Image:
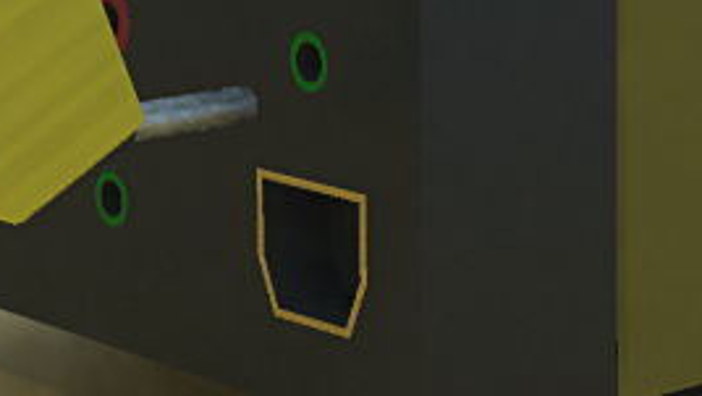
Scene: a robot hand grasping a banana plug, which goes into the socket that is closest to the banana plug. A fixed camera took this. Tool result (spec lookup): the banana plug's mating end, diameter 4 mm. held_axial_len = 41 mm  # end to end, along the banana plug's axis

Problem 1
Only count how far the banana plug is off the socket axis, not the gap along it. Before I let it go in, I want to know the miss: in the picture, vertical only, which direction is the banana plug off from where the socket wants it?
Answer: Down
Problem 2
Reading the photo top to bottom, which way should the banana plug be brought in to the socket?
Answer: Toward the top
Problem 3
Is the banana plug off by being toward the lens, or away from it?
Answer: Away from the lens, 0.9 mm.
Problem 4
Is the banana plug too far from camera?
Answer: Yes
